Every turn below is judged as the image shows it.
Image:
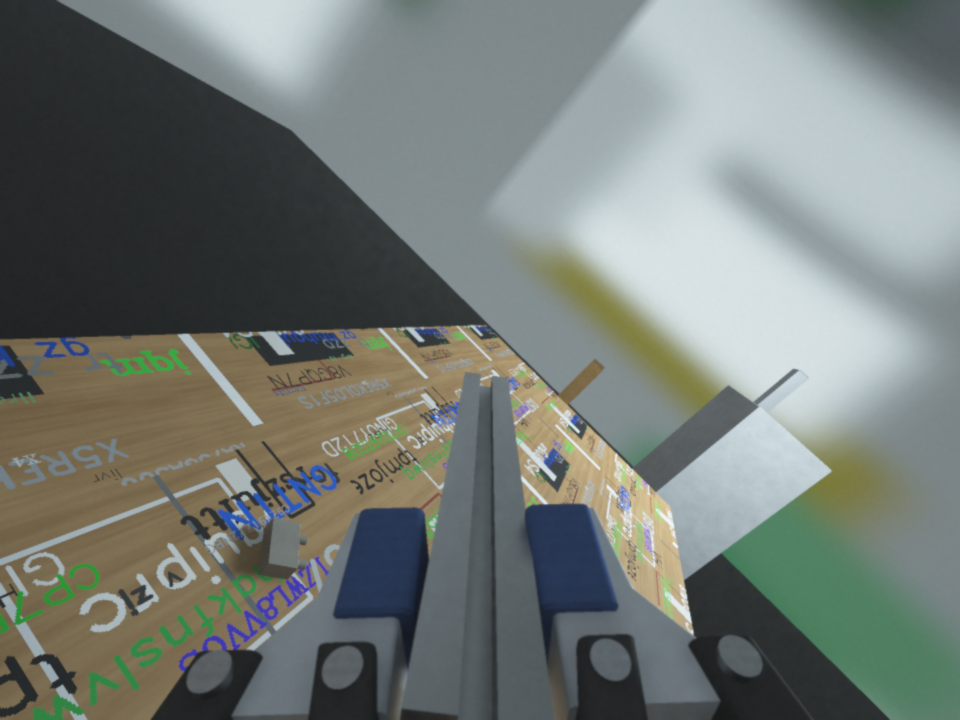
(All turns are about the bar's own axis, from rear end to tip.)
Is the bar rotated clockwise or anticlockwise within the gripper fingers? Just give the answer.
Clockwise
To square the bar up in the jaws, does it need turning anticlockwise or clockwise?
Anticlockwise
